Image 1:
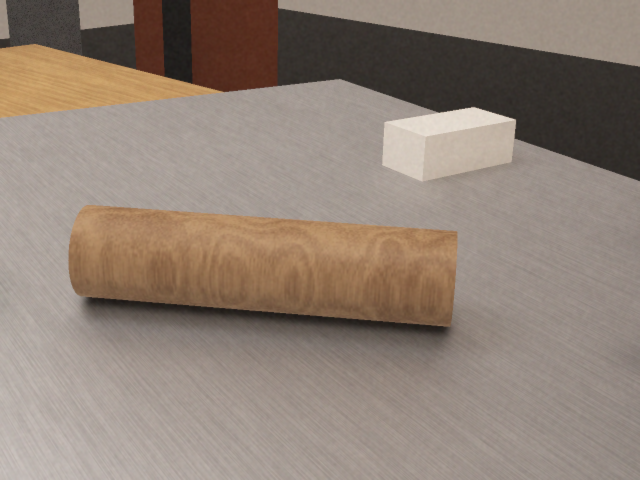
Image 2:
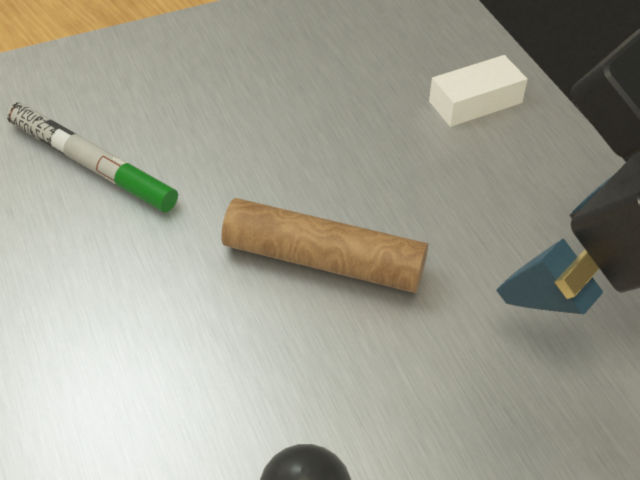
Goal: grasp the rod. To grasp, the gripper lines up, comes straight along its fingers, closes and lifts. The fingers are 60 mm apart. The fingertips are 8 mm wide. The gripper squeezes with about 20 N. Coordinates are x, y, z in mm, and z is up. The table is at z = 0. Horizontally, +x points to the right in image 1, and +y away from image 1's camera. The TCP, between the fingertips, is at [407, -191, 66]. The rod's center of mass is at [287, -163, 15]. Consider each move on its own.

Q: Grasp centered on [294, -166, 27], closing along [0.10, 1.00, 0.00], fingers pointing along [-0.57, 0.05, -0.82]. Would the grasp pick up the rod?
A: No

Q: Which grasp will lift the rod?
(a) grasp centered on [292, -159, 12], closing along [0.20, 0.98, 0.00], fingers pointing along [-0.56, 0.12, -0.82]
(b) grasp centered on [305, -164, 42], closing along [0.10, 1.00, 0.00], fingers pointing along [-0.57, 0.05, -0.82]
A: (a)

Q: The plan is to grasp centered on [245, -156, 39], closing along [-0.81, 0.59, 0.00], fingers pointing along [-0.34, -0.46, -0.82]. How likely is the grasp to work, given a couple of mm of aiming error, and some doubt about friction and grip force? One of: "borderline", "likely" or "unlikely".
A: unlikely

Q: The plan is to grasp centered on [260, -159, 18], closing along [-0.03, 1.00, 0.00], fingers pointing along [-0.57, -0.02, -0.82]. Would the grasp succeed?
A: Yes

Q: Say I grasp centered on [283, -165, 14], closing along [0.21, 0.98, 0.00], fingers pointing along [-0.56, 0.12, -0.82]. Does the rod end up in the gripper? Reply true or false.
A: true

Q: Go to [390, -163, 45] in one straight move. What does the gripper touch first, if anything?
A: Nothing

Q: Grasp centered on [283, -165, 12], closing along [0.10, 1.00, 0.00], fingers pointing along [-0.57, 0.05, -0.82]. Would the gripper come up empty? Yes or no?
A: No

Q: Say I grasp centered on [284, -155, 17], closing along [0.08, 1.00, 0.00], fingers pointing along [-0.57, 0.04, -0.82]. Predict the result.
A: It's held firmly, and lifts cleanly.

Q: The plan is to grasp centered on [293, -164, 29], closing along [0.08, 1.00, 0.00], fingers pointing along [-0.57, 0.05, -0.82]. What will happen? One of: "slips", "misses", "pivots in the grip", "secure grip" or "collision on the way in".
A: slips

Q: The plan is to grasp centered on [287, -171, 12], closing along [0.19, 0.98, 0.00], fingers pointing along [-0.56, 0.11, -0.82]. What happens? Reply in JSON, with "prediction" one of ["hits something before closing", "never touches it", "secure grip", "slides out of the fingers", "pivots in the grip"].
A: {"prediction": "secure grip"}
